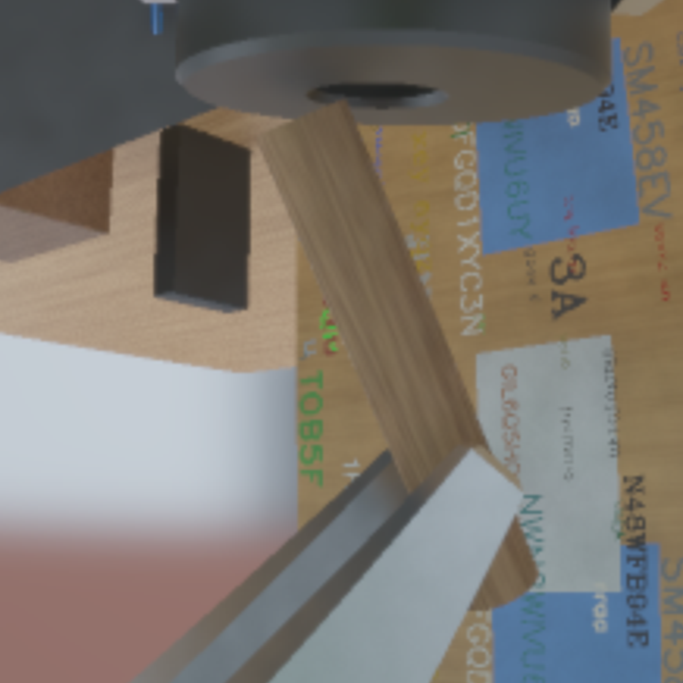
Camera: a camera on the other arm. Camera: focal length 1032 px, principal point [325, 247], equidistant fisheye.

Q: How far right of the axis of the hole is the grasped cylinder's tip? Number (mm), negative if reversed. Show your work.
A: Tip at [300, 117], hole at [377, 96]
Gap along the axis ≈ 3.0 mm
Pushed straight in, it lands at [300, 95]
Its miss has a component of 76.5 px left
Scale that way ≈ 7.35 px/mm
Offset = 76.5 / 7.35 = 10.4 mm
Answer: -10.4
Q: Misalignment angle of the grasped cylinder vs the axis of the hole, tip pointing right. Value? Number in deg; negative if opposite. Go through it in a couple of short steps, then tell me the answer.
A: Tip at [300, 117]
50 mm back along its center line: [437, 443]
If it were straight, that would be at [293, 485]
The difference has a component of 145.2 px right
At about 7.18 px/mm, that's 145.2 / 7.18 = 20.2 mm
Its tail end leans asin(20.2 / 50) = 24° that way, so its tip points left
Answer: -24
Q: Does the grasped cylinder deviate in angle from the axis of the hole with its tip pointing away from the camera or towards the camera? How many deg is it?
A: 10° towards
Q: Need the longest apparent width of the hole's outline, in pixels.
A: 124
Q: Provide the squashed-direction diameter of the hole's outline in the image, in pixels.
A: 23
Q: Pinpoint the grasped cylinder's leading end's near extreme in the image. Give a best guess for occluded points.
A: [301, 116]
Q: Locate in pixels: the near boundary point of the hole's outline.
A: [379, 84]
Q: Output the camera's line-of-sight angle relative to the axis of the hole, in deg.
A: 79
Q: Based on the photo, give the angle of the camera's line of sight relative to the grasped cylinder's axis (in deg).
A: 89
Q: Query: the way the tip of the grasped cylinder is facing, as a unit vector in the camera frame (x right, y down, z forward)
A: [-0.39, -0.91, -0.11]
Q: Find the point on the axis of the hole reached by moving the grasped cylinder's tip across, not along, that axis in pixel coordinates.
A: [376, 118]
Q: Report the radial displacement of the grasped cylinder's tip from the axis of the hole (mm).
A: 10.4
